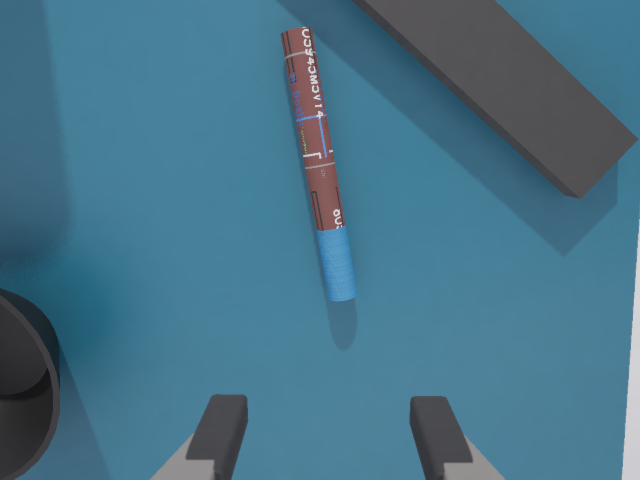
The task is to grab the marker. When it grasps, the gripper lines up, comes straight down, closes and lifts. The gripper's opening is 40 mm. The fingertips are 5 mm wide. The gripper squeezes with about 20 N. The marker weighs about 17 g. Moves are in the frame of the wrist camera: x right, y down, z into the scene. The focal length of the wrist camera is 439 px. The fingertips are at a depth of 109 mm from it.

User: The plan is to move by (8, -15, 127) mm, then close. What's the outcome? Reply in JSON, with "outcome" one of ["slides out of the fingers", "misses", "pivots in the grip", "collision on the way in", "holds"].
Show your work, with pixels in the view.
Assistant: Open fingertips: (301, 289) and (376, 289)
Their height above the table: 19 mm
Way in: clear.
Between the pads: nothing. They close 2 mm short of it.
Answer: {"outcome": "misses"}
